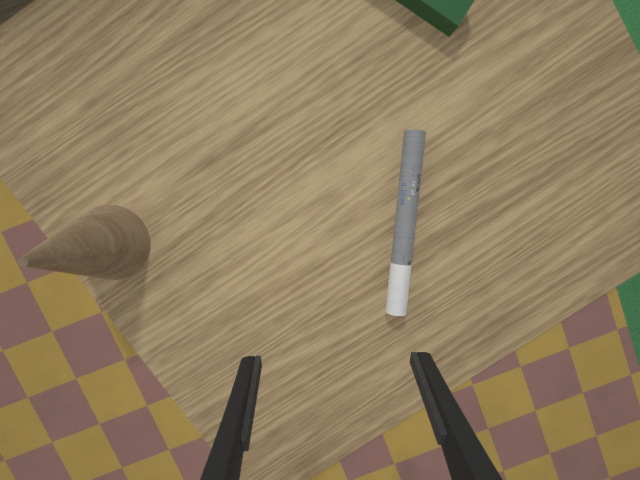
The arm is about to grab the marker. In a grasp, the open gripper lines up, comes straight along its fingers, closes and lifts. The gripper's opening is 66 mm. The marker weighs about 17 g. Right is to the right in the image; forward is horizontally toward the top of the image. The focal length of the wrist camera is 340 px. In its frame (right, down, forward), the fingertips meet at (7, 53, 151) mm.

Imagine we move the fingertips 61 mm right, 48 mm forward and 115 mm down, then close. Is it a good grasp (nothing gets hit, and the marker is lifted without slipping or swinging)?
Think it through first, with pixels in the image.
Open fingertips: (361, 228) and (447, 227)
Their height above the table: 10 mm
Way in: clear.
The fingers overlap it by 8 mm from their tips.
Width at the pads: 15 mm
Once gripped, the pads press on it about 10° from head-on.
Weight: about 17 g
Center of mass: (405, 225)
The pads can hold that.
Answer: Yes.

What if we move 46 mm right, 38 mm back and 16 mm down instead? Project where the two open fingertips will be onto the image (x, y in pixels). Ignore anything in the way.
(358, 417) and (488, 413)

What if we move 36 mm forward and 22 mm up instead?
(250, 293) and (430, 290)

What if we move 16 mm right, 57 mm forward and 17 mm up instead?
(295, 236) and (469, 233)

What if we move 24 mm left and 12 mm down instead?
(213, 349) and (352, 345)

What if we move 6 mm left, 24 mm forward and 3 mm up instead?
(245, 310) and (399, 307)

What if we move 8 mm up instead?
(258, 369) and (415, 365)

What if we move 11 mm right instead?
(287, 359) and (435, 356)

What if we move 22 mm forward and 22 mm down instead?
(267, 296) and (398, 294)
